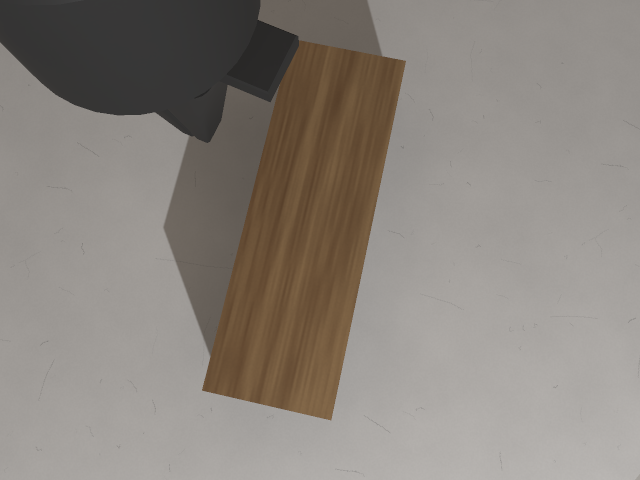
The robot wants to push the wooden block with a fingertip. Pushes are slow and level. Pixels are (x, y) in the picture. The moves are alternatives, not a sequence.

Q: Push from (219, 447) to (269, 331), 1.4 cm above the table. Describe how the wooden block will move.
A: It slides along with almost no turn.

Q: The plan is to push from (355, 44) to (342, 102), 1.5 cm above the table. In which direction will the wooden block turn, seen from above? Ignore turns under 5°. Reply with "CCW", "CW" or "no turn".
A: no turn

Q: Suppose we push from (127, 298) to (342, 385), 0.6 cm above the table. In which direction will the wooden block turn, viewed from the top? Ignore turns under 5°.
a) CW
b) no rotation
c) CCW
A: c
